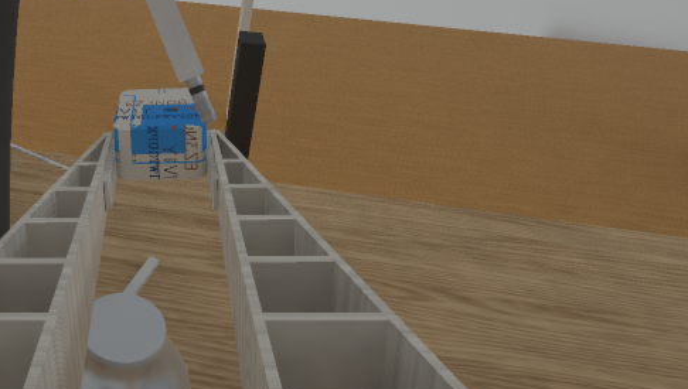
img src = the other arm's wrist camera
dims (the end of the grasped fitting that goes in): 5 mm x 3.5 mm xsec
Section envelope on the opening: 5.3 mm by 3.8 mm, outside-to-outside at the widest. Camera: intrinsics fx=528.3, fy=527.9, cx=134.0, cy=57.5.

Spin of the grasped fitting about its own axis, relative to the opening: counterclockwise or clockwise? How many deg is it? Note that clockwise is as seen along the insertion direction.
Hard to tell from this view: probably between 12° clockwise and 30° counterclockwise. A closer look or another angle would help.
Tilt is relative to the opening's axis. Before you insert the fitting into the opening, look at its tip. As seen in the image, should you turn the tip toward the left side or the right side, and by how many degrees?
The left side, 21 degrees
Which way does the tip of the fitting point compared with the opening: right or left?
Right
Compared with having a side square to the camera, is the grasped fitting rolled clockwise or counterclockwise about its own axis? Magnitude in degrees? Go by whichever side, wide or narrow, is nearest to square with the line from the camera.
Unclear from this view: probably between 30° clockwise and 12° counterclockwise. I'd look again from closer, or from another side.
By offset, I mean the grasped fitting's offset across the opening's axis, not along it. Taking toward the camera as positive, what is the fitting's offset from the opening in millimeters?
18.4 mm
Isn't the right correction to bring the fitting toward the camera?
No
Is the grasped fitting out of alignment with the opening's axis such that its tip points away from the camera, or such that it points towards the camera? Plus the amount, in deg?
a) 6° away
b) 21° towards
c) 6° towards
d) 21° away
b
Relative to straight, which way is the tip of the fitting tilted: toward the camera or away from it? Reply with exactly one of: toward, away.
toward
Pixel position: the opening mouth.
(170, 109)
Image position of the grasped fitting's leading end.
(209, 121)
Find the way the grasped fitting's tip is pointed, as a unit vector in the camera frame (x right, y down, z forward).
[0.37, 0.92, -0.09]
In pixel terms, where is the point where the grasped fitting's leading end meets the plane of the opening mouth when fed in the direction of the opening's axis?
(210, 131)
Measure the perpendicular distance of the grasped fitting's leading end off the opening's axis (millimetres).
22.5
